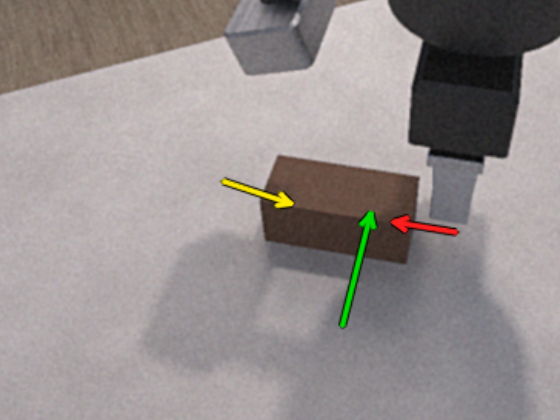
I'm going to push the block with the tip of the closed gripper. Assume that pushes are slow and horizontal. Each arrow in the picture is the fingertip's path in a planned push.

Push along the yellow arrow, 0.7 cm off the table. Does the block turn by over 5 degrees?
No.
